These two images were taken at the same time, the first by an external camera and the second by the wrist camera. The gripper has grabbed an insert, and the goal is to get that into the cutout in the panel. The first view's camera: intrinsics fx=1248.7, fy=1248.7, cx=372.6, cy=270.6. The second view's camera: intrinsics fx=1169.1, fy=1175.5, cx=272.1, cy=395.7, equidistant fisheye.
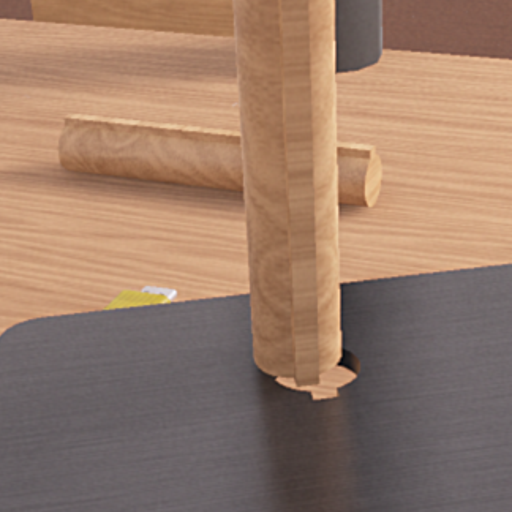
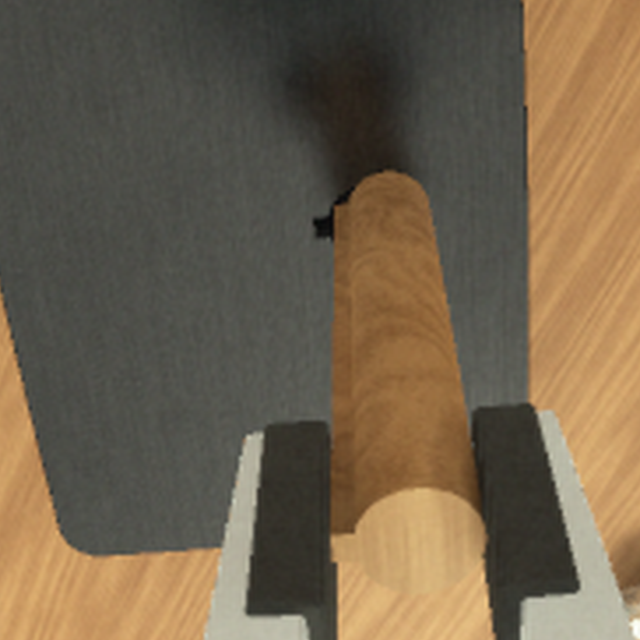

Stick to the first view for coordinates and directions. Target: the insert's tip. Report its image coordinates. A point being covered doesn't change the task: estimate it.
[297, 354]
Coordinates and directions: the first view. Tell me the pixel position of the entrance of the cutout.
[315, 366]
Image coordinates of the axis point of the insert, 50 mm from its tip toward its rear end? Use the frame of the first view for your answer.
[285, 61]
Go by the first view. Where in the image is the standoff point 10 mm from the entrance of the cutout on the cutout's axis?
[313, 312]
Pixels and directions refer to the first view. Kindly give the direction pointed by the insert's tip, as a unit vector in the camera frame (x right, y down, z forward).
[0.00, 0.87, 0.49]
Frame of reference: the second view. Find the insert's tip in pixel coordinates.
[388, 210]
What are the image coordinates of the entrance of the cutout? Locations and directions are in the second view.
[368, 223]
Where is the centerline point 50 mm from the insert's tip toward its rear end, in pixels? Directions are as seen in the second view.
[402, 350]
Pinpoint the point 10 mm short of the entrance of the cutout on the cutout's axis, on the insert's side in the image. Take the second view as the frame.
[372, 246]
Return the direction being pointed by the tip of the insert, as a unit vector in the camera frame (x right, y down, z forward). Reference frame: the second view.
[0.05, -0.52, 0.85]
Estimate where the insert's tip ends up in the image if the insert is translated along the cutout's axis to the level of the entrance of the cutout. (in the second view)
[388, 208]
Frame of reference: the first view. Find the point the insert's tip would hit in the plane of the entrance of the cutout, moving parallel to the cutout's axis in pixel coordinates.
[297, 357]
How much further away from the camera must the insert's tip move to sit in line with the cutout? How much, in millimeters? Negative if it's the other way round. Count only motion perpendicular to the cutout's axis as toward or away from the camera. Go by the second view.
2
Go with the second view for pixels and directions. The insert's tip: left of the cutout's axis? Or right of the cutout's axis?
right
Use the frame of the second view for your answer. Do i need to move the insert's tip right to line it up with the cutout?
no
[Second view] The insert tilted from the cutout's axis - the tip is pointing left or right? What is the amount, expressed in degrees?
right, 2 degrees
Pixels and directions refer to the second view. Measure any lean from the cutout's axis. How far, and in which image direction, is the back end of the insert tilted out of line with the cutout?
2° to the left
